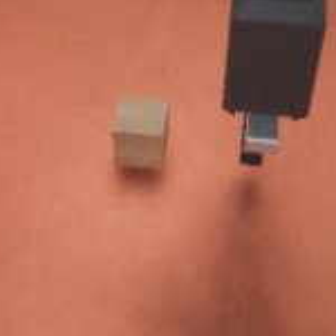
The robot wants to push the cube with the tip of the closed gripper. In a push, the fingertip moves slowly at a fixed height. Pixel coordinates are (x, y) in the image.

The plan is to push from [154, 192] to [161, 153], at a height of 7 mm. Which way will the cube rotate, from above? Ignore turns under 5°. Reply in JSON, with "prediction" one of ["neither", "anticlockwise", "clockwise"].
{"prediction": "anticlockwise"}
